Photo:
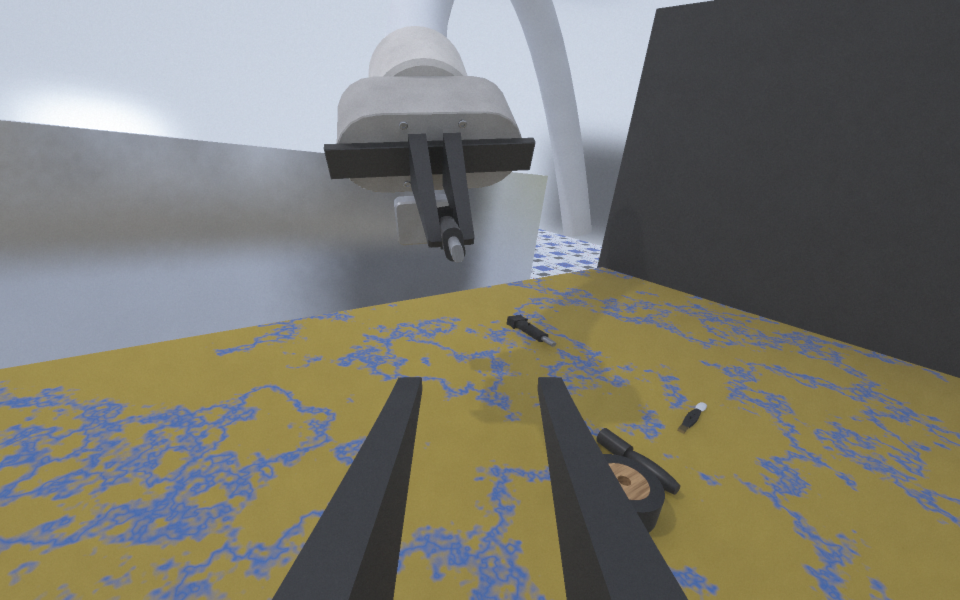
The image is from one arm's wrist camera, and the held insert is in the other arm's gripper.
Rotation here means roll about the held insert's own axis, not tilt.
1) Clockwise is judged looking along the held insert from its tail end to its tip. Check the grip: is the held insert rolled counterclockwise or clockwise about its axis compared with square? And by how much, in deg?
clockwise, 6.3°
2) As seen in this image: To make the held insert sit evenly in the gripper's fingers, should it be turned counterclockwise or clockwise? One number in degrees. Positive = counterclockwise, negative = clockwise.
-6.3
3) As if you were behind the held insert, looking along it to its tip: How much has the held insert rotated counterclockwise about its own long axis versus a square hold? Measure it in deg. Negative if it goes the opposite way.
-6.3
